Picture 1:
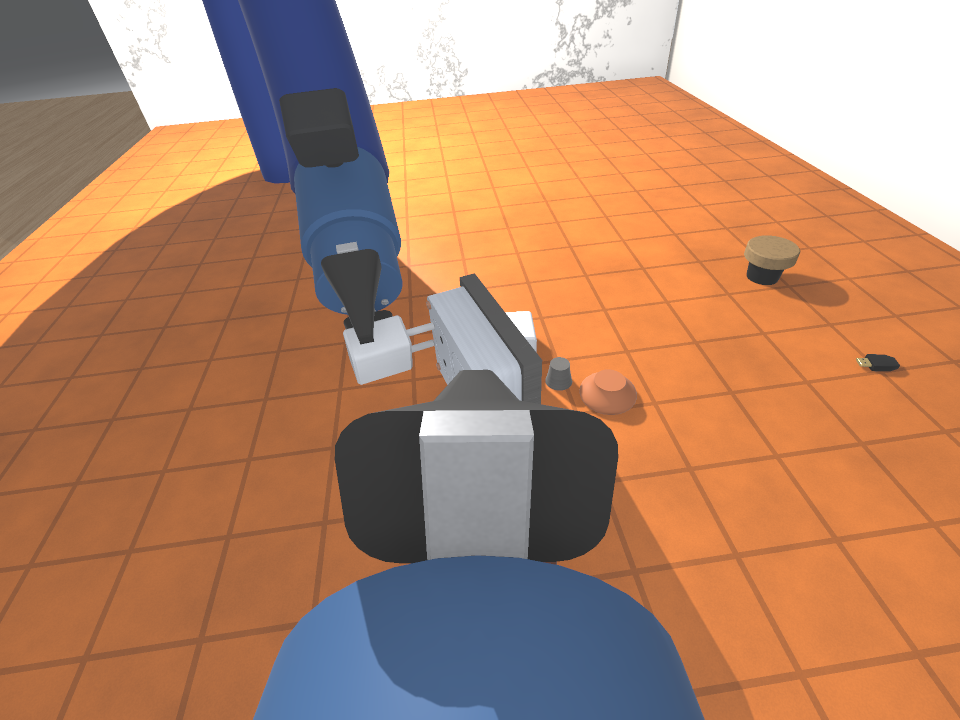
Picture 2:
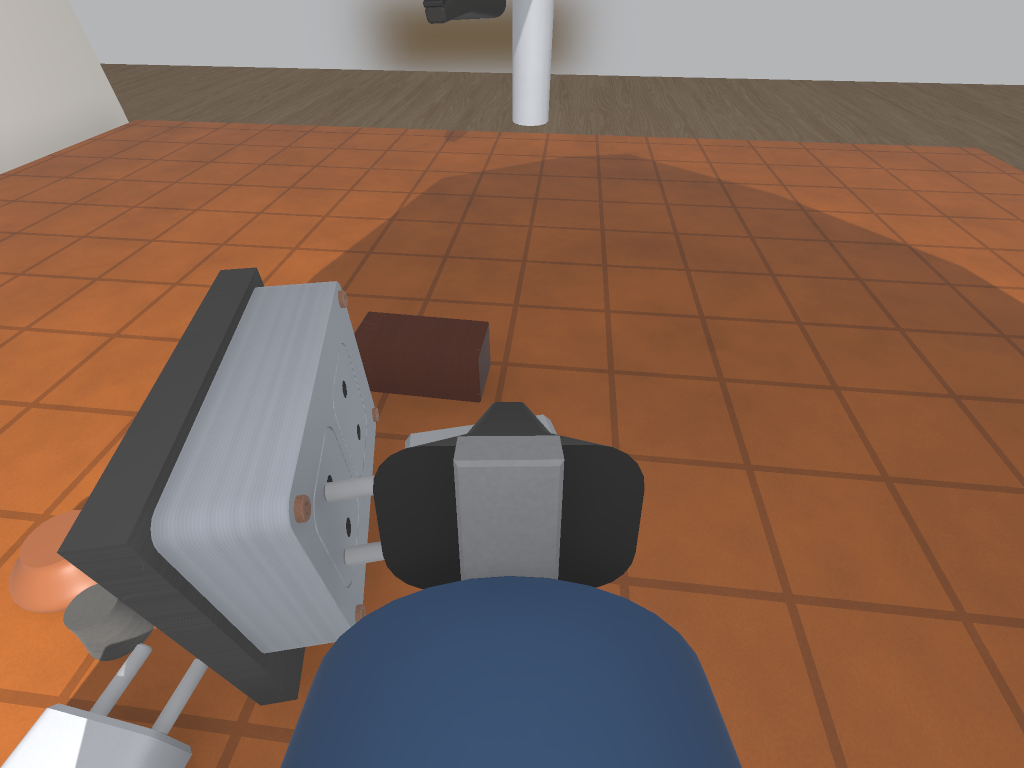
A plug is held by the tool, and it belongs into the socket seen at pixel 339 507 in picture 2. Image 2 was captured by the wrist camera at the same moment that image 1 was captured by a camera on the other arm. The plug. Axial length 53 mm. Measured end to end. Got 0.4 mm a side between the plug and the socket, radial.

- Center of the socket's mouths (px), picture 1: (443, 351)
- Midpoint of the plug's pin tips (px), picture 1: (433, 334)
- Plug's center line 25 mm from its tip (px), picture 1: (395, 345)
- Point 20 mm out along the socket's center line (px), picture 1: (412, 361)
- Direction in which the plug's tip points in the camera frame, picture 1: [0.92, -0.29, 0.28]
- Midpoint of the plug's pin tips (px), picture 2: (335, 526)
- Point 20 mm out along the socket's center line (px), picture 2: (418, 497)
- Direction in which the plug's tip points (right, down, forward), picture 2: [-0.98, 0.14, -0.11]
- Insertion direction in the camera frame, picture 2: [-0.99, 0.10, -0.11]
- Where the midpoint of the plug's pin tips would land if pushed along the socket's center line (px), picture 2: (327, 527)
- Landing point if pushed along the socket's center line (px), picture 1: (436, 333)

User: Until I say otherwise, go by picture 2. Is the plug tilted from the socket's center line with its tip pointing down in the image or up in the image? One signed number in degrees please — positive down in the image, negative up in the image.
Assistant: +2

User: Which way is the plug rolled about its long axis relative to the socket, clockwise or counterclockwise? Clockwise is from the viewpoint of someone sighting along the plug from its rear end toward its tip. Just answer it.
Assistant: Clockwise

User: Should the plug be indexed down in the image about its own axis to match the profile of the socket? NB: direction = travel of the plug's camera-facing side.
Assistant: Yes

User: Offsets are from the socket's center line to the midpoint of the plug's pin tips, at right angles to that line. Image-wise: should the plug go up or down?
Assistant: Up

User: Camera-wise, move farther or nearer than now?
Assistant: Farther

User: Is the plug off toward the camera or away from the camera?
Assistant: toward the camera
